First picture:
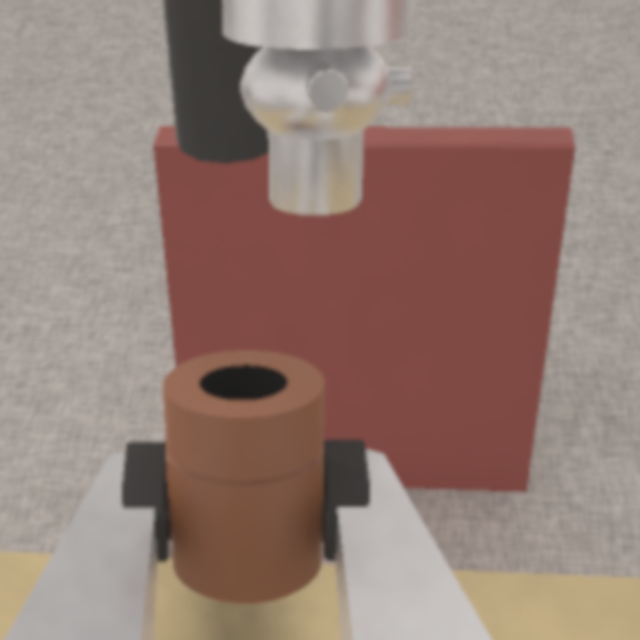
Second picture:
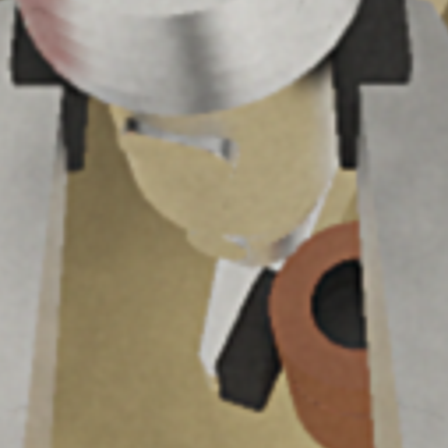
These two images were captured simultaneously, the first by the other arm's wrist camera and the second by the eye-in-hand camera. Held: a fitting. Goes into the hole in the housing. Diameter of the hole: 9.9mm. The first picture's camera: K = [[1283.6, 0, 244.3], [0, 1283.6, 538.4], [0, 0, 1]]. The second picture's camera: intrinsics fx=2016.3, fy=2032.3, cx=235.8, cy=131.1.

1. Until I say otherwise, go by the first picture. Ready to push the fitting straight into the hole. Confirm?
No. Shift the fitting 0.008 m left and 0.003 m closer to the camera. Then slide it straight in.
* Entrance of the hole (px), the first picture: [243, 382]
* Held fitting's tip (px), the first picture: [315, 201]
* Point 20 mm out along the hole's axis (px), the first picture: [239, 202]
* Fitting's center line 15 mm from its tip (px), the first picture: [316, 49]
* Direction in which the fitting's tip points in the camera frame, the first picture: [0.02, 0.85, 0.52]
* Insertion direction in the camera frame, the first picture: [0.02, 0.85, 0.52]
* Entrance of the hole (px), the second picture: [359, 303]
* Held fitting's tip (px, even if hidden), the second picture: [256, 221]
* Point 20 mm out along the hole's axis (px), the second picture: [346, 218]
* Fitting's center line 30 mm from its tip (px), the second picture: [216, 60]
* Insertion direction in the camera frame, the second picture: [0.11, 0.45, 0.88]
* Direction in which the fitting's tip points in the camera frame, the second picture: [0.11, 0.45, 0.88]
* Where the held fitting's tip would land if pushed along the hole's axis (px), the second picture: [277, 301]
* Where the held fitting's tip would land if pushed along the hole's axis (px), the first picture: [313, 371]
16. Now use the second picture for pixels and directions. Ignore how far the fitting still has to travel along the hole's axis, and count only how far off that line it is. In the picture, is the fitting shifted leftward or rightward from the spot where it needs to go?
It's shifted leftward.
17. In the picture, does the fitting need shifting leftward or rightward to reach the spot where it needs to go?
It needs shifting rightward.
